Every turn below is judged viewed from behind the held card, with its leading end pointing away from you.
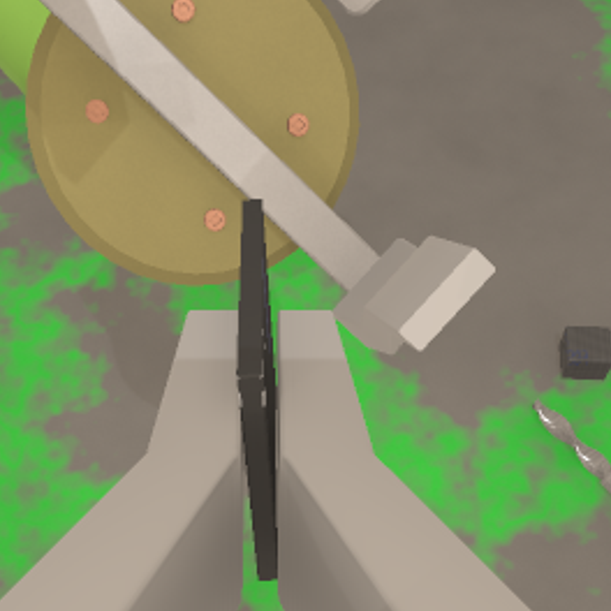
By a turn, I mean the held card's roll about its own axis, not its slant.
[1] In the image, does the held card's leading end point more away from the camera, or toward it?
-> Away

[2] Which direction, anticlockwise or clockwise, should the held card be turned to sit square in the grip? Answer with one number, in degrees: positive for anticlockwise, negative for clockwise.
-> -4
